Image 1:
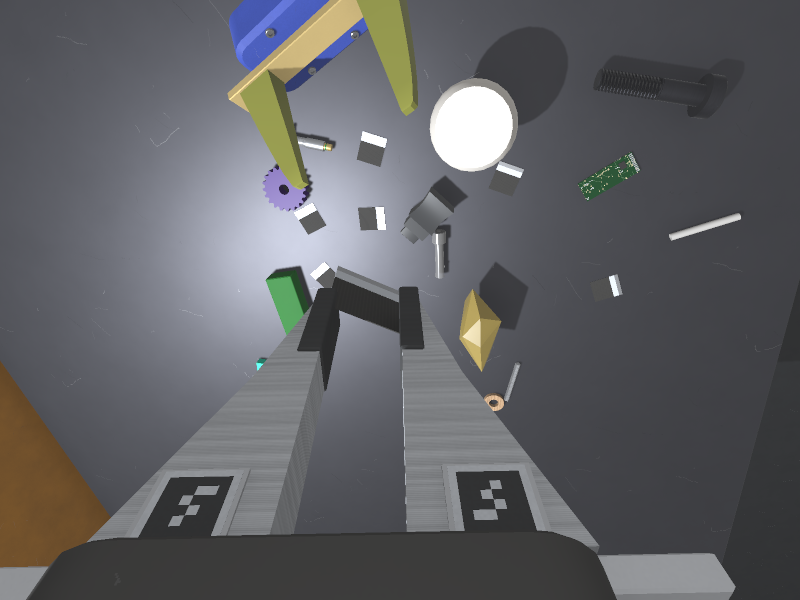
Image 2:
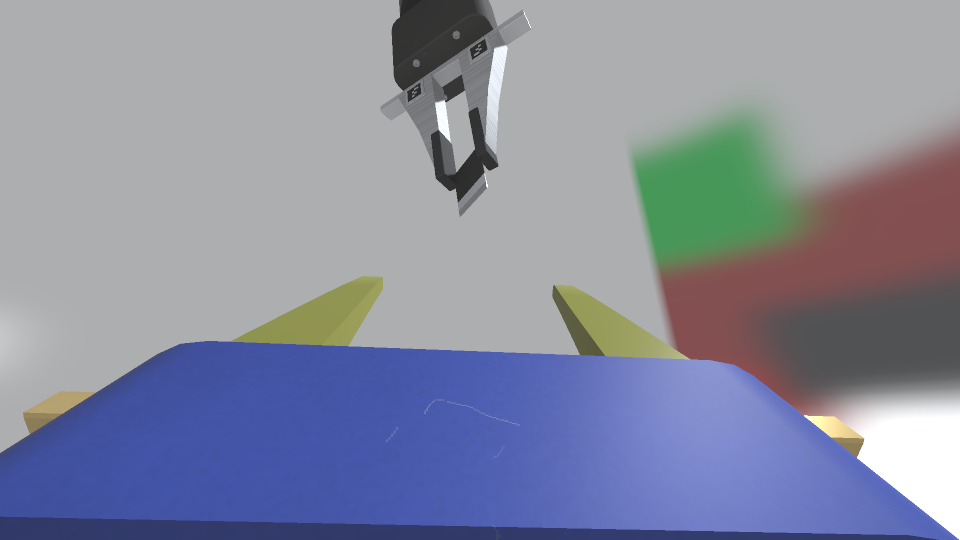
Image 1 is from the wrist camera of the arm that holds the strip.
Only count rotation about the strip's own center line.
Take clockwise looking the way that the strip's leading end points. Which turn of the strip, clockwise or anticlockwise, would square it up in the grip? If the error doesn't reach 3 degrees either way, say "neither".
Anticlockwise
